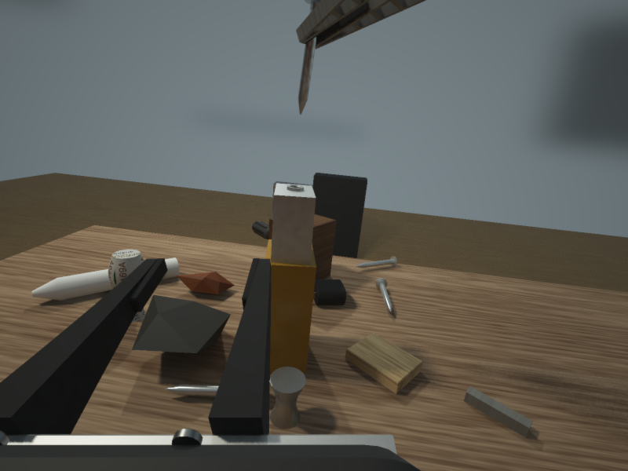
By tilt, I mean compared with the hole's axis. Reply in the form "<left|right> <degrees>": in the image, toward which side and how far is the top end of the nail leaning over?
right 4.4

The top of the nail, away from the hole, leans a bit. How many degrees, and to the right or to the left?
4.4° to the right

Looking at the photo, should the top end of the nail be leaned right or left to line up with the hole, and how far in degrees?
Left, 4.4°
